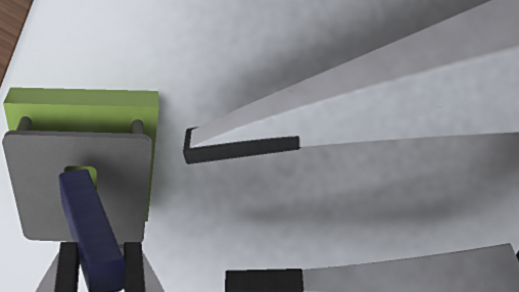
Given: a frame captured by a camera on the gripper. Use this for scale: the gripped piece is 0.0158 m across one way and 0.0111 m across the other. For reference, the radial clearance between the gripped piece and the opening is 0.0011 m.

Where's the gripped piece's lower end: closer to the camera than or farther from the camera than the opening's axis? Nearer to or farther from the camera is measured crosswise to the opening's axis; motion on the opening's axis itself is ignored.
closer
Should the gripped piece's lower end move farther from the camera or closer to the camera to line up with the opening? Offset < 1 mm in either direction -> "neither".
farther
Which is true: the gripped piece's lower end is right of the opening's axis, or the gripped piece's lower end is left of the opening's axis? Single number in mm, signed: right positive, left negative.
-2
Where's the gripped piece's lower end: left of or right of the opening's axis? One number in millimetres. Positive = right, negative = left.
-2
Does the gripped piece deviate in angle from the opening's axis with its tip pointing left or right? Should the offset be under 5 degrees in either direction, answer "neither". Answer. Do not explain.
left
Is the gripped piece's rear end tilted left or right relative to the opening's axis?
right
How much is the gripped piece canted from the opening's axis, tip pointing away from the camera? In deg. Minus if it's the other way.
4
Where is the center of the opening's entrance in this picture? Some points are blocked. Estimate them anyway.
[80, 183]
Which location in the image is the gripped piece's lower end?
[74, 188]
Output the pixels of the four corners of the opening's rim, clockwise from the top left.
[63, 165], [96, 166], [97, 200], [66, 199]
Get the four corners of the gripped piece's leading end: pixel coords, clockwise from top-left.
[58, 173], [88, 168], [90, 201], [62, 206]
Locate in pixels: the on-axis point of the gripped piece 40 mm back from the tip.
[103, 270]
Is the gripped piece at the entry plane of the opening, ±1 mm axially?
no
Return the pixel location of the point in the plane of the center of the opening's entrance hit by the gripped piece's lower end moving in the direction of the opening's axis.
[79, 162]
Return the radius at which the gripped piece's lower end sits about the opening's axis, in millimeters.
11 mm
